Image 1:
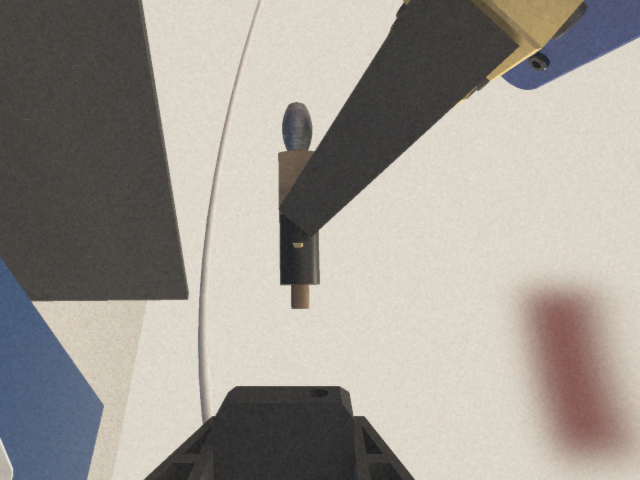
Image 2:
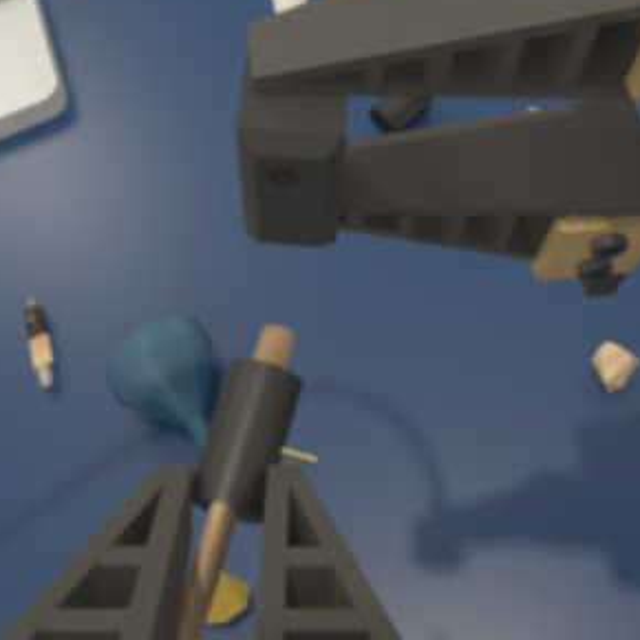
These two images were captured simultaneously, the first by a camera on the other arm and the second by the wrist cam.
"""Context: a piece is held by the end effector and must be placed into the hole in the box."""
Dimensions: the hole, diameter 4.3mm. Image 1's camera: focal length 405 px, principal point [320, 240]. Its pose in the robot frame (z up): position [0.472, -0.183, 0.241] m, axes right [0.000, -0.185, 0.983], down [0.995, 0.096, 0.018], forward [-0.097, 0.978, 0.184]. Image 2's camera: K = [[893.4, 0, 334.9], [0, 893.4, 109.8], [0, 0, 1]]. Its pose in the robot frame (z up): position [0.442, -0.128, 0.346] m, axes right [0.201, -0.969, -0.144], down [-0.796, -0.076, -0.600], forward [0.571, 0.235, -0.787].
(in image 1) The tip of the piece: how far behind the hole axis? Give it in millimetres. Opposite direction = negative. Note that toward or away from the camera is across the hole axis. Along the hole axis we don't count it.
-1.1

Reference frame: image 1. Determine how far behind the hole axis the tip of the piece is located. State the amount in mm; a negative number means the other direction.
-1.1

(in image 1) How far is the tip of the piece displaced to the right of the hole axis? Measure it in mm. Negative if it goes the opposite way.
-3.6

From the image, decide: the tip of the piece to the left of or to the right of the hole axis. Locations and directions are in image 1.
Left

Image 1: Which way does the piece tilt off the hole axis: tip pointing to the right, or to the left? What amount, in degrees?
Right, 1 degree

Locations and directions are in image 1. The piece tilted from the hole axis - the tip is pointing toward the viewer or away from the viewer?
Toward
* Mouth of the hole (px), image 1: [318, 393]
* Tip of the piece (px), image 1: [300, 308]
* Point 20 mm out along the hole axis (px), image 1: [318, 297]
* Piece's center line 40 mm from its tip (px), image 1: [297, 123]
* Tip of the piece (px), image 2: [279, 331]
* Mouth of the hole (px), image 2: [284, 178]
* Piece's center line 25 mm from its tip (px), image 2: [205, 572]
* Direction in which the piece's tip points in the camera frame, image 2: [0.25, -0.80, 0.54]
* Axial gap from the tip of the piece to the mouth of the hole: 17.9 mm
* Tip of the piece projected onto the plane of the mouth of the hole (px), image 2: [293, 193]
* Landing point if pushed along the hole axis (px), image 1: [300, 395]

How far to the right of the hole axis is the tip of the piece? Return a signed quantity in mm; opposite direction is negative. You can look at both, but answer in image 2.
1.4

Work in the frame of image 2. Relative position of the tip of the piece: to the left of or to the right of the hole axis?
Right
